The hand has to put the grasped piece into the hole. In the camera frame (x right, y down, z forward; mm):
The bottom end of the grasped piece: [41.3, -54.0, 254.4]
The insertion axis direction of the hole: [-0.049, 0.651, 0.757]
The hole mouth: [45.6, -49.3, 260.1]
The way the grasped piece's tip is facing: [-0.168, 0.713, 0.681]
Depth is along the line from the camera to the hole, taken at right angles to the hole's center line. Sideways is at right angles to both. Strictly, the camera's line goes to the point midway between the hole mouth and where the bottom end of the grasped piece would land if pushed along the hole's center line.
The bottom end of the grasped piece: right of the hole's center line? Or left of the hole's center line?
left
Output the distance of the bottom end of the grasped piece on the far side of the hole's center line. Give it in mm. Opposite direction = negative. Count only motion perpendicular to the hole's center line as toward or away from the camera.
-1
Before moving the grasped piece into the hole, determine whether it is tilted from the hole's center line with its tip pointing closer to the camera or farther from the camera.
closer
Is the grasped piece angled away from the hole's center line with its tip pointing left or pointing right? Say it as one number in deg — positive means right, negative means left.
-5
